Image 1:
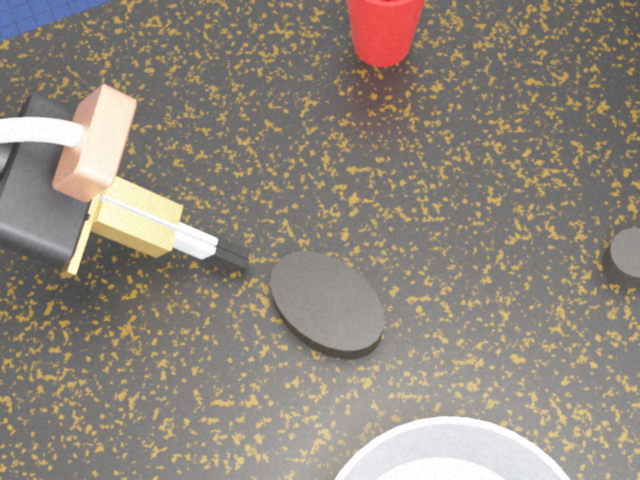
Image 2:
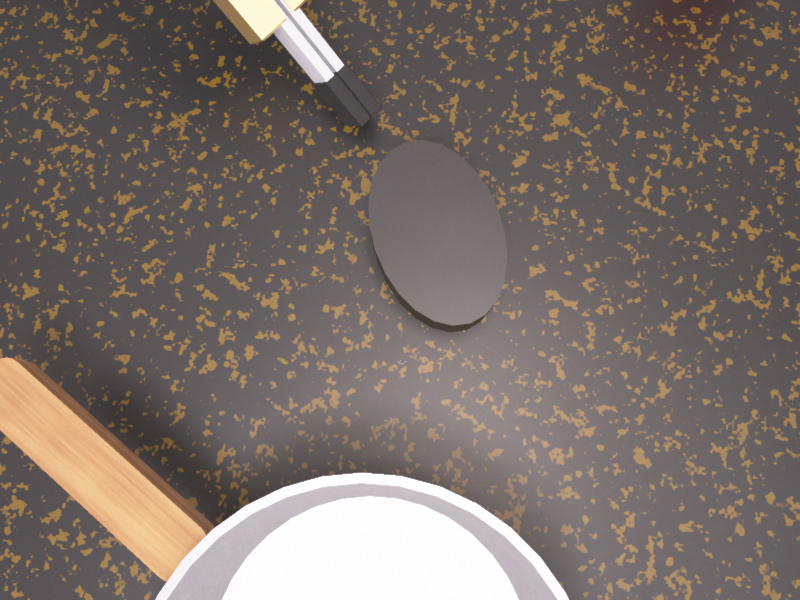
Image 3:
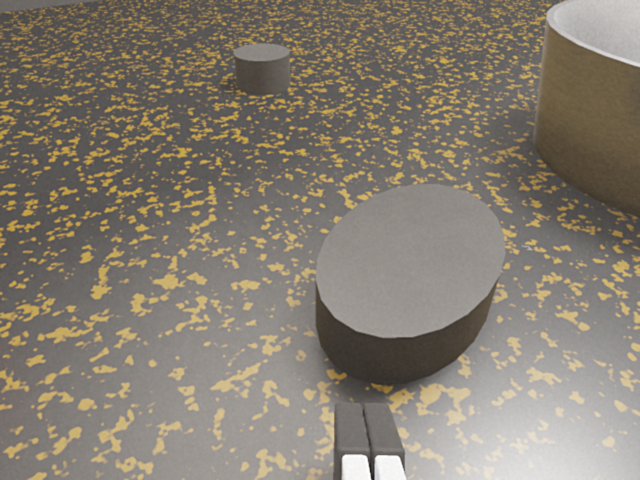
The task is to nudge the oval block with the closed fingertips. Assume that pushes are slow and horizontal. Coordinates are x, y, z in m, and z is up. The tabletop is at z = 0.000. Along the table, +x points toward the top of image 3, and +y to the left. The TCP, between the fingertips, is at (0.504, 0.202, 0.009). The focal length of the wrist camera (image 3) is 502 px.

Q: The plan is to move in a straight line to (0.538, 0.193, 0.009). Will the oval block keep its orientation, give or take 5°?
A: Yes.
